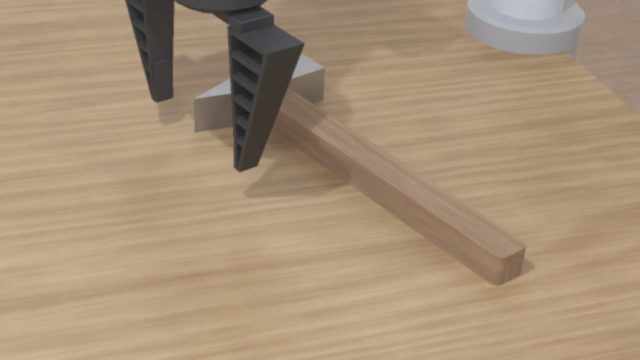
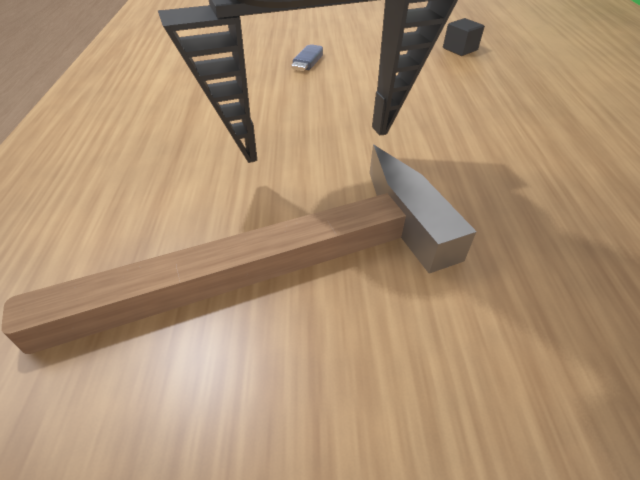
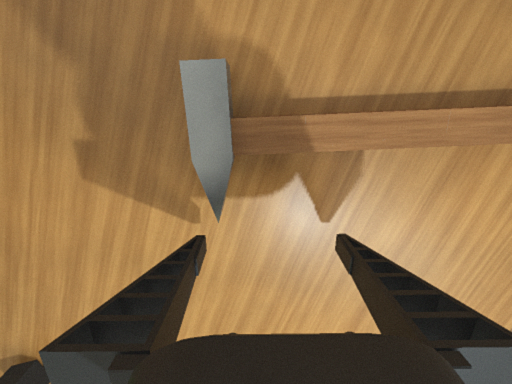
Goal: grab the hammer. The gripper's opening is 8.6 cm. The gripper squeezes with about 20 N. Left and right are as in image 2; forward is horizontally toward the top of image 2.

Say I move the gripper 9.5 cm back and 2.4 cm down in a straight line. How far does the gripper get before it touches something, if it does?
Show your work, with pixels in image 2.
Path of the gripper's tip: (317, 143) to (315, 275)
Height above the table: 2.3 cm to -0.1 cm
After 1.9 cm, a finger hits the hammer at (382, 149).
Answer: About 1.9 cm
